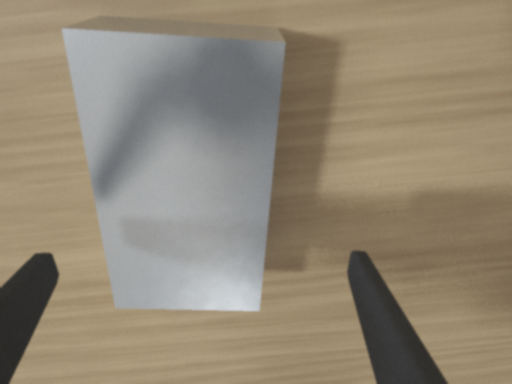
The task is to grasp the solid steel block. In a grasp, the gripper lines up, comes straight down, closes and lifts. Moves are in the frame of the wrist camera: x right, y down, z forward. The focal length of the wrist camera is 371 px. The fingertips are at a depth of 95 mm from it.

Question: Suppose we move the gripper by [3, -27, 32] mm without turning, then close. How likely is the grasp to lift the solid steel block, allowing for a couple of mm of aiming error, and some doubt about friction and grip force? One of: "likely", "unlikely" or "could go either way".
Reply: could go either way
